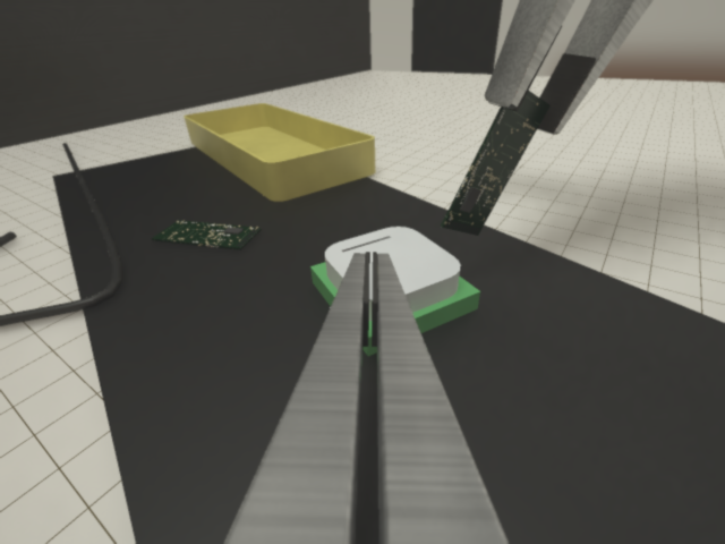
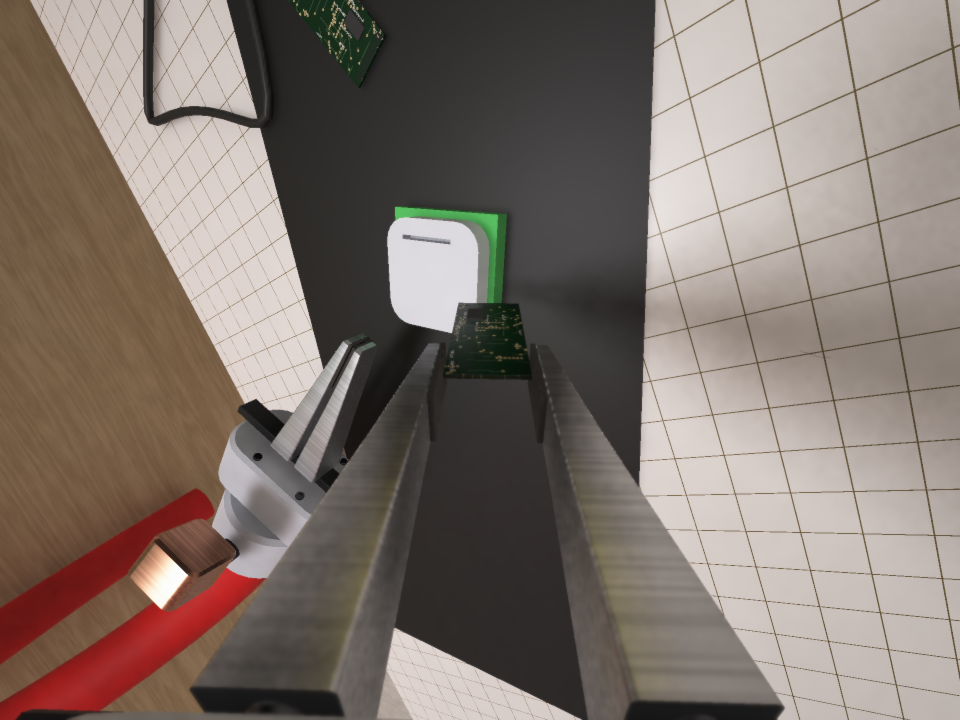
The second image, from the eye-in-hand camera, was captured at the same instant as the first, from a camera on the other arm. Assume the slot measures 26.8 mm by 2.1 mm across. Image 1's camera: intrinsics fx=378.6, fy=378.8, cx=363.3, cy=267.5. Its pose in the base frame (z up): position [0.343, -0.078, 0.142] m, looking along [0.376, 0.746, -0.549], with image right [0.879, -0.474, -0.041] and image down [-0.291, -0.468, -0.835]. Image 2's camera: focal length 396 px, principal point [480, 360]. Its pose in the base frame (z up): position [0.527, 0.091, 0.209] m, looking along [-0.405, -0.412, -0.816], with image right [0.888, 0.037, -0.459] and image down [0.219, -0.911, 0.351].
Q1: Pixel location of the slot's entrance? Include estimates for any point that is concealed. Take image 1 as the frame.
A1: [366, 243]

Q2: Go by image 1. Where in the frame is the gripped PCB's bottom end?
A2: [459, 231]

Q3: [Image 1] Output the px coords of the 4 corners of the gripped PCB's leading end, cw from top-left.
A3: [439, 226], [475, 234], [478, 235], [442, 227]

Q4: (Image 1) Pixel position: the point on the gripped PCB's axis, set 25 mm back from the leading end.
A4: [486, 181]

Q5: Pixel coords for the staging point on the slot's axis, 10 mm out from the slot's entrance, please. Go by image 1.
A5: [366, 225]

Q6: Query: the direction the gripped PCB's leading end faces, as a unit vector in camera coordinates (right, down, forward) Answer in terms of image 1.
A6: [-0.38, 0.85, 0.37]

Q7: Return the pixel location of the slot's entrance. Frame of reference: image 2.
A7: [425, 239]

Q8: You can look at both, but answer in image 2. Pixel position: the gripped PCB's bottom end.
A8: [488, 304]

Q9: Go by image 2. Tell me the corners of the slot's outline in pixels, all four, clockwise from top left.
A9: [402, 234], [450, 239], [450, 244], [402, 238]

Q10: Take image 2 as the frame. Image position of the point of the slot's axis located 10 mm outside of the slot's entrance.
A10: [412, 241]

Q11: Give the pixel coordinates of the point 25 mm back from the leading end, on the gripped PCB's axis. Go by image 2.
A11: [488, 326]

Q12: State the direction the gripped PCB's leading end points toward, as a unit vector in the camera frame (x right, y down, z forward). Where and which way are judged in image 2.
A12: [0.02, -0.46, 0.89]

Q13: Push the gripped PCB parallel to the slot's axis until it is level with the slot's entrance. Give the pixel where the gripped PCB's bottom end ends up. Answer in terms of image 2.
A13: [495, 301]

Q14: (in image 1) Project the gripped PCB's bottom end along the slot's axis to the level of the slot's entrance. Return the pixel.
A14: [458, 243]

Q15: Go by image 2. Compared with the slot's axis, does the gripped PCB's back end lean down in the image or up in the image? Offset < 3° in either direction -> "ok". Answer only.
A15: Down

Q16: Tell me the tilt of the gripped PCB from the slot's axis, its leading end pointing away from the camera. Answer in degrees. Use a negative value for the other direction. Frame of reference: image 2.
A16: 23

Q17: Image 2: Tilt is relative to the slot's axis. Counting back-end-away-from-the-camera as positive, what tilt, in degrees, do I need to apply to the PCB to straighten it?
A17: 23 degrees

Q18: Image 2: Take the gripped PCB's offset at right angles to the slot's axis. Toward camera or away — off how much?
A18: 25 mm toward the camera.
